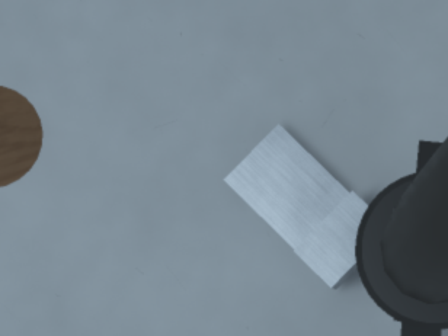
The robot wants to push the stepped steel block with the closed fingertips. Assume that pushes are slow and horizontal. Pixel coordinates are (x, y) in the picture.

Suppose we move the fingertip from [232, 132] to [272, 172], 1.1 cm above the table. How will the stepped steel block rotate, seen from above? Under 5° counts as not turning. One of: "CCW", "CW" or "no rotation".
no rotation
